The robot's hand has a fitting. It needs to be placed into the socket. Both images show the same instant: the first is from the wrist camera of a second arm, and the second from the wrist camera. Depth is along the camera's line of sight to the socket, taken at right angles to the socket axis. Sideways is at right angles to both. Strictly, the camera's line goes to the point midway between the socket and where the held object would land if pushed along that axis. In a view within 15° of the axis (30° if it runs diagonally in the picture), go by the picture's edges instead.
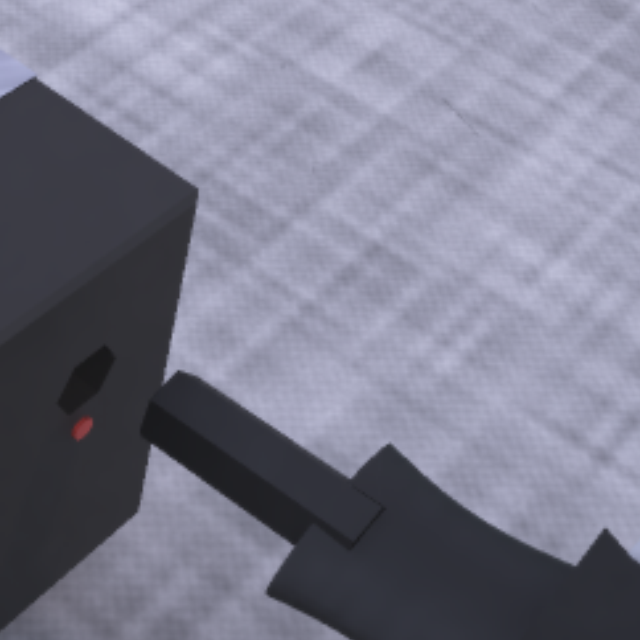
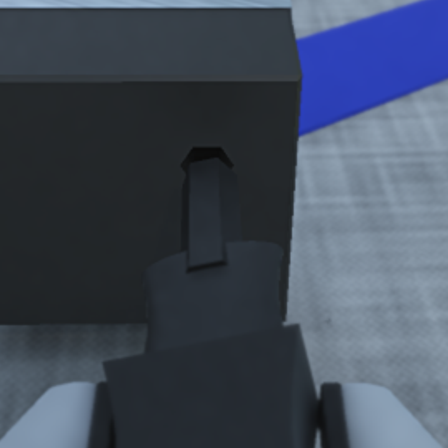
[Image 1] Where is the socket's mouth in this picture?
(86, 380)

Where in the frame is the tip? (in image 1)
(166, 403)

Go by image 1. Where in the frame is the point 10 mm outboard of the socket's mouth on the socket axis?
(186, 459)

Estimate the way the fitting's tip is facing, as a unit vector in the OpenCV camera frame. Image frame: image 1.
[-0.72, -0.46, 0.52]

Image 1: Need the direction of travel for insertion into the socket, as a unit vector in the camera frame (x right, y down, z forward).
[-0.70, -0.52, 0.49]

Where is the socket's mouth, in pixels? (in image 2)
(207, 165)

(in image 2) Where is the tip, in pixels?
(209, 178)

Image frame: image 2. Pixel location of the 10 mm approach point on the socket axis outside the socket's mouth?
(206, 220)

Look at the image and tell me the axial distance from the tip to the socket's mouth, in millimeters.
7.2 mm

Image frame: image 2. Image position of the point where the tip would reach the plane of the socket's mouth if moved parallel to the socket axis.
(209, 141)

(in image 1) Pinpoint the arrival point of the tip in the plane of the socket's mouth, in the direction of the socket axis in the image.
(94, 347)

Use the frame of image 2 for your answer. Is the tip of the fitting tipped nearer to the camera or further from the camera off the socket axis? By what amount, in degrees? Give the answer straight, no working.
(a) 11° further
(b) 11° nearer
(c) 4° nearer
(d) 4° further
d

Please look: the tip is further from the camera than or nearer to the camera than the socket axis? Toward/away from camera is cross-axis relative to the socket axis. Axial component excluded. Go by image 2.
Nearer

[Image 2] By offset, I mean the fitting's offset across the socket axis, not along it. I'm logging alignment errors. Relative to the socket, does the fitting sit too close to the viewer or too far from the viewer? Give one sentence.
It sits too close to the viewer.

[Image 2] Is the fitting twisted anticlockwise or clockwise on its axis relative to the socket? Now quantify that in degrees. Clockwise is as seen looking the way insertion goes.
Anticlockwise, 13°

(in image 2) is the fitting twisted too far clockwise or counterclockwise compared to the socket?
counterclockwise

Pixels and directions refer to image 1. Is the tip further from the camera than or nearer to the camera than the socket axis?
Nearer

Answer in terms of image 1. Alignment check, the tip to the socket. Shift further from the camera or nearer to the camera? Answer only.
Further
